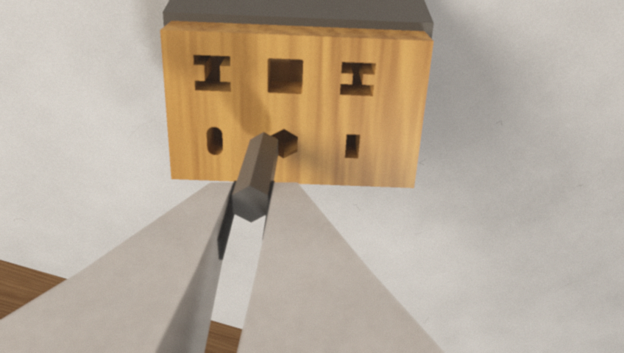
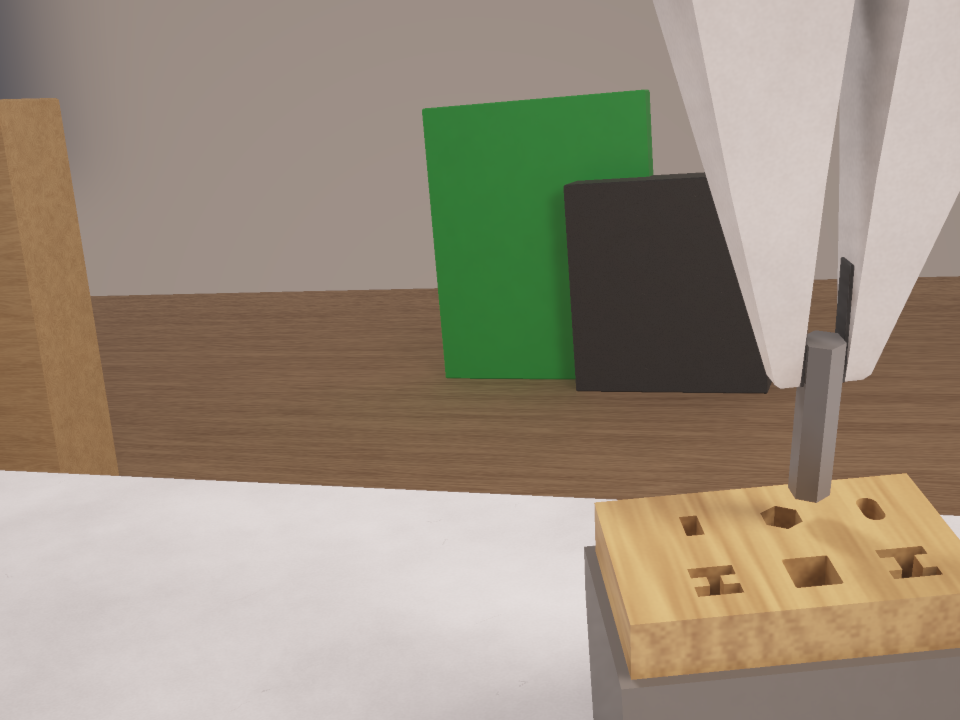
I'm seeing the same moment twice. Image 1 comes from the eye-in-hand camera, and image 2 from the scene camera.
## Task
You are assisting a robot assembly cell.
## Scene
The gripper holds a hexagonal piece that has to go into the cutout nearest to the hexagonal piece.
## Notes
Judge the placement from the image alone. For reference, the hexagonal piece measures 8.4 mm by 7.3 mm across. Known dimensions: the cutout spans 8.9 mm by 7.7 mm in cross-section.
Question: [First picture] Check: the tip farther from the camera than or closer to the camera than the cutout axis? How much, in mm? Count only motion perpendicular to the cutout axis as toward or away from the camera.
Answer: closer, 1 mm
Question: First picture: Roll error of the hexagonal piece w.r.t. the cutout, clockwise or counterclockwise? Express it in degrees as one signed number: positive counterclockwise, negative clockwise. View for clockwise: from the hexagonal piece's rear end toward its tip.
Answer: +2
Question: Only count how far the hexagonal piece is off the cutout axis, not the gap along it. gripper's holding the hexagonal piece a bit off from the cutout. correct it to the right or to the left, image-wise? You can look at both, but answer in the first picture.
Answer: to the right
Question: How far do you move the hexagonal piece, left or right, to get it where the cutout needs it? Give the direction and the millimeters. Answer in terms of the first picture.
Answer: 5 mm right
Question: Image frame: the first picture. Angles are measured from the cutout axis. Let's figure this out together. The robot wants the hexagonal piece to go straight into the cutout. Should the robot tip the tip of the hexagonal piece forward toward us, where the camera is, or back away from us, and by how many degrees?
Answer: Forward toward us, 3 degrees.
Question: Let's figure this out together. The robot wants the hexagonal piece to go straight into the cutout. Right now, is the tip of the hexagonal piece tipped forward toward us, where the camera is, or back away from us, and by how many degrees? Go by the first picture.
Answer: Back away from us, 3 degrees.
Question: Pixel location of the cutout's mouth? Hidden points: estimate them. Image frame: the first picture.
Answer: (283, 143)
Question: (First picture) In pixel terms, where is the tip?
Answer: (264, 147)
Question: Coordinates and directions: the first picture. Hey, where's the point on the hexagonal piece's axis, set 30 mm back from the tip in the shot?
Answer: (252, 194)
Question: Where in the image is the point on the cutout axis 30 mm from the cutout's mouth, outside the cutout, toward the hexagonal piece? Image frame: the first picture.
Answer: (277, 193)
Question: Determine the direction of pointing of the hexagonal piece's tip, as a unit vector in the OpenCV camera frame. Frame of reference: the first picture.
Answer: [0.00, -0.39, 0.92]
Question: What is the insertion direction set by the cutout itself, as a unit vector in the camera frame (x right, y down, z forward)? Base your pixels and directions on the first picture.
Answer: [0.00, -0.43, 0.90]
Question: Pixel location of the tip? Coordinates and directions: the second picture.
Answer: (808, 491)
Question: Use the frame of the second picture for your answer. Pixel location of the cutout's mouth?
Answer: (781, 517)
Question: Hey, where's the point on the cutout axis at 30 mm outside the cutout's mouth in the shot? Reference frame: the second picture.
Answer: (788, 389)
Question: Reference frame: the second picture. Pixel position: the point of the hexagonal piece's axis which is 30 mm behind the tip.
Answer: (821, 362)
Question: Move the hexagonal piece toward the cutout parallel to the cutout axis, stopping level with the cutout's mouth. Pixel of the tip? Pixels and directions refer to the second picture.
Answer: (806, 519)
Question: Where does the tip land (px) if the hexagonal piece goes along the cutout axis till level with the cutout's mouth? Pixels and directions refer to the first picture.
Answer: (266, 137)
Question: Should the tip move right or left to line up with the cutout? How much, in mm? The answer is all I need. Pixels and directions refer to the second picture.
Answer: left, 5 mm
